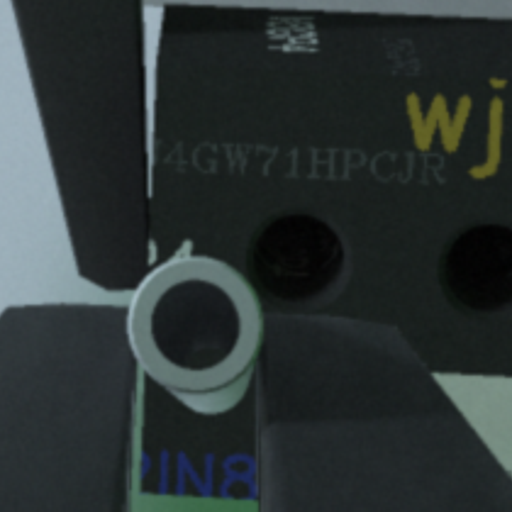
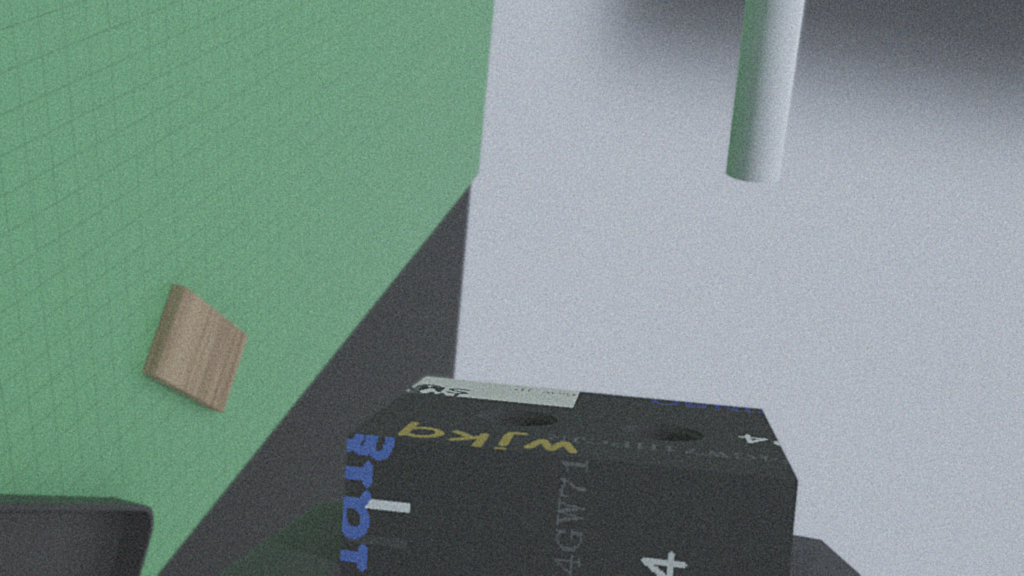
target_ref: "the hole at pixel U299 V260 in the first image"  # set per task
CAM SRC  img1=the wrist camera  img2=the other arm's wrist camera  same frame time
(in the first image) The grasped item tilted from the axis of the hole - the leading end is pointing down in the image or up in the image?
down
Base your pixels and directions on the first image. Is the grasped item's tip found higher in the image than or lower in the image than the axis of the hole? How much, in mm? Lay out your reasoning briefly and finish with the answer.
Leading end at [210, 373], hole at [299, 260]
Gap along the axis ≈ 30.4 mm
Pushed straight in, it lands at [212, 271]
Its miss has a component of 12.6 px down in the image
Scale that way ≈ 10.97 px/mm
Offset = 12.6 / 10.97 = 1.1 mm
So: 1.1 mm lower
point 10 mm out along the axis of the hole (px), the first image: [302, 290]
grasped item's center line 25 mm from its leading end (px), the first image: [207, 365]
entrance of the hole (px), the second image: [662, 431]
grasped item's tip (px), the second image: [752, 174]
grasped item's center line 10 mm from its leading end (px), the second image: [763, 88]
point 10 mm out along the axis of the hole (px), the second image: [669, 346]
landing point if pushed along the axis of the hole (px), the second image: [728, 435]
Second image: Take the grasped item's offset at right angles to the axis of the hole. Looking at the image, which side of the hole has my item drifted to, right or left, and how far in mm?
Right, 7.6 mm
